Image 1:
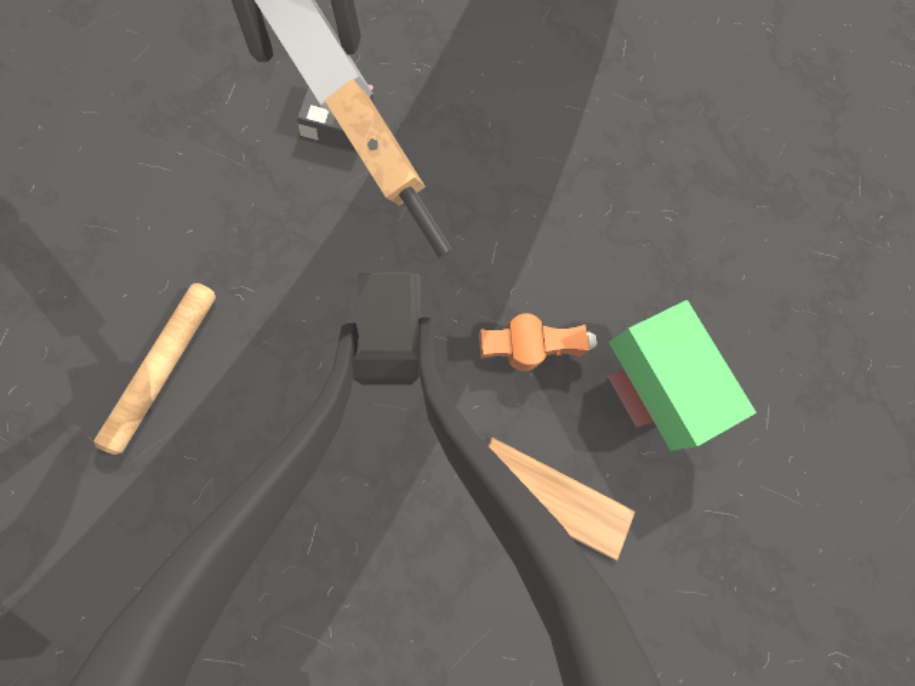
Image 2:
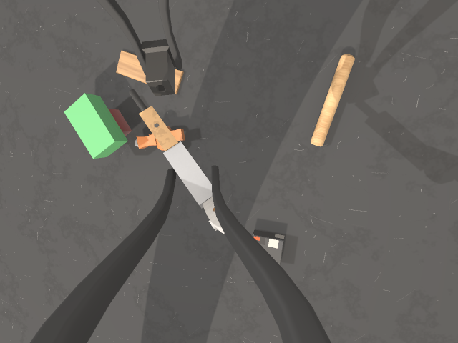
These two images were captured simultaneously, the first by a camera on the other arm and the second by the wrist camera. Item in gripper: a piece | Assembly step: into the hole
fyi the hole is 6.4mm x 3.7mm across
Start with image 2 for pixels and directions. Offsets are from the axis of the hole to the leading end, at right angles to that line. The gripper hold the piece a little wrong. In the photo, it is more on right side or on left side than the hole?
Left side
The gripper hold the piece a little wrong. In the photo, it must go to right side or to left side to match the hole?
Right side
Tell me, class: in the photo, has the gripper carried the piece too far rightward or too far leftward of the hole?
It has carried it too far leftward.
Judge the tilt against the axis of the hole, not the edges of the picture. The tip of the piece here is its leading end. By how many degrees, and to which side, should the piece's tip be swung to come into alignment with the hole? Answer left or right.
29.7 degrees, right
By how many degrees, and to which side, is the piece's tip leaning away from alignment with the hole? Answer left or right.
29.7 degrees, left
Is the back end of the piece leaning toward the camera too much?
Yes
